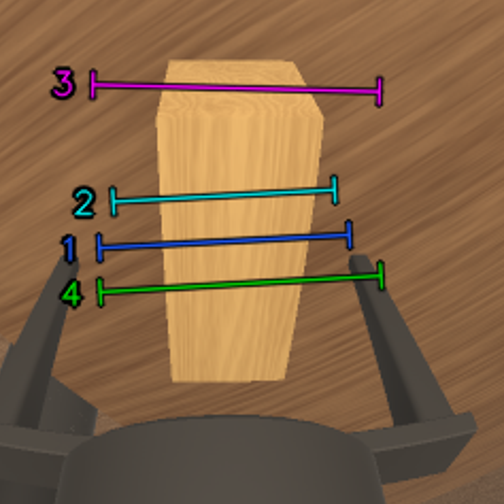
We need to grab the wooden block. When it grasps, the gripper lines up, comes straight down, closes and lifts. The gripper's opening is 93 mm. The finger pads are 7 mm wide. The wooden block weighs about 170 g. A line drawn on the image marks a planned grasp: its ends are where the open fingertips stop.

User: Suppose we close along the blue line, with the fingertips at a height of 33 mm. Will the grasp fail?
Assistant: No.
